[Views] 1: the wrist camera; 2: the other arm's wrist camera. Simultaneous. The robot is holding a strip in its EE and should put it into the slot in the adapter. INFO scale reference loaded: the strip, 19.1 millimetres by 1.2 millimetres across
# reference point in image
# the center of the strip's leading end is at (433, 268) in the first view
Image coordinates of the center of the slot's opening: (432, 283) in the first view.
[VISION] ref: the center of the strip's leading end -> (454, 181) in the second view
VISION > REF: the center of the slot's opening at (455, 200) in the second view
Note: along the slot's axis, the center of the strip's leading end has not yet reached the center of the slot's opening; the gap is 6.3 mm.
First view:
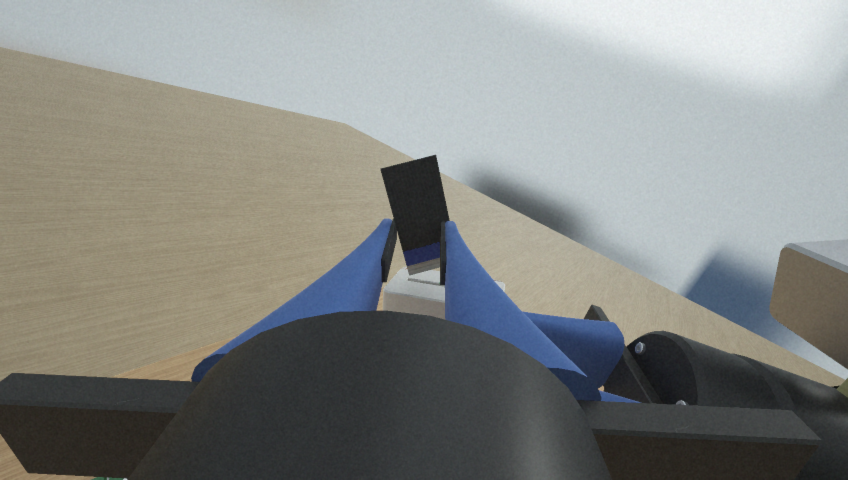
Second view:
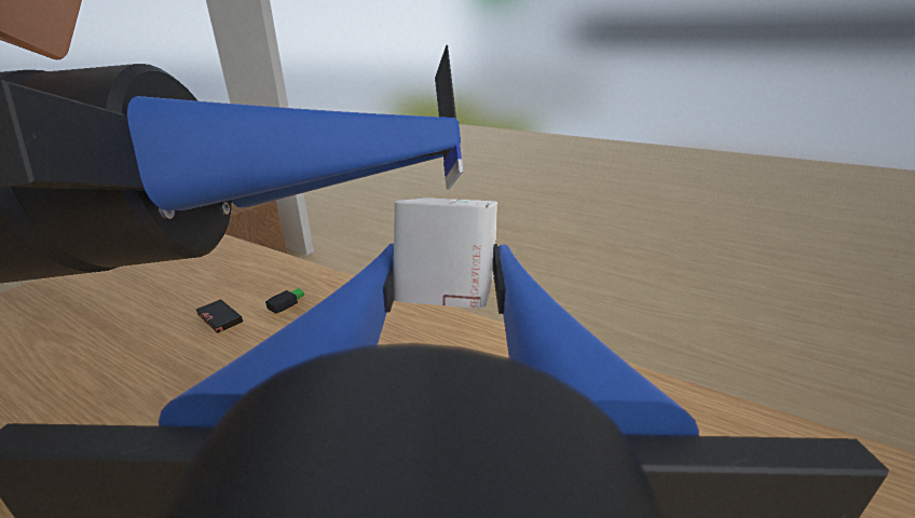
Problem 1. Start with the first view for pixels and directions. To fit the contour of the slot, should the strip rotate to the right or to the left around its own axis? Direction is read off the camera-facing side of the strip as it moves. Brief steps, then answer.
Across its tip, its midline runs from (409, 275) to (458, 261)
Matched to the slot, that would run from (409, 270) to (458, 266)
So it's rolled about 22° to the right
Answer: left

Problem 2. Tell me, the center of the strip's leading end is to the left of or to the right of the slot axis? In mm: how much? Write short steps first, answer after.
Tip at (433, 268), slot at (432, 283)
Gap along the axis ≈ 6.3 mm
Pushed straight in, it lands at (432, 283)
Its miss has a component of 0.1 px to the left
Scale that way ≈ 2.62 px/mm
Offset = 0.1 / 2.62 = 0.0 mm
Answer: 0.0 mm

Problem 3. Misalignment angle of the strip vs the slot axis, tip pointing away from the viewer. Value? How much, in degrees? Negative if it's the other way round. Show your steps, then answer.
If it were straight, the strip would be seen about 69° from end-on
It's seen about 62° from end-on
Its rear end leans 69 - 62 = 7° toward the viewer, so its tip points away from the viewer
Answer: 7

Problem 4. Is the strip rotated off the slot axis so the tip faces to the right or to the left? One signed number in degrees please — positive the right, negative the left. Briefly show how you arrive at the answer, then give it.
Tip at (433, 268)
30 mm back along its center line: (415, 193)
If it were straight, that would be at (439, 189)
The difference has a component of 23.4 px to the left
At about 2.88 px/mm, that's 23.4 / 2.88 = 8.1 mm
Its rear end leans asin(8.1 / 30) = 16° that way, so its tip points to the right
Answer: 16

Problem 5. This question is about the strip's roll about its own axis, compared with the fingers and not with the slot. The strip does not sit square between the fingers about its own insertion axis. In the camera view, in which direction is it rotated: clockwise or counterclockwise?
Counterclockwise

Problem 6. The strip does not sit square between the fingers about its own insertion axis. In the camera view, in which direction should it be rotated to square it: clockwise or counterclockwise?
Clockwise
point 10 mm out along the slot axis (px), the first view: (434, 258)
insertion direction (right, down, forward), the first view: [-0.07, 0.95, 0.30]
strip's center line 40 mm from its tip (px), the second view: (441, 65)
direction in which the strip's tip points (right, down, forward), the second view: [0.11, 0.99, -0.09]
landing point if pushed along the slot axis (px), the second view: (453, 200)

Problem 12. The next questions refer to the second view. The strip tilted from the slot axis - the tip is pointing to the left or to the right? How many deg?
right, 9°

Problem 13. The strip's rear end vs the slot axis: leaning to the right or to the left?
left
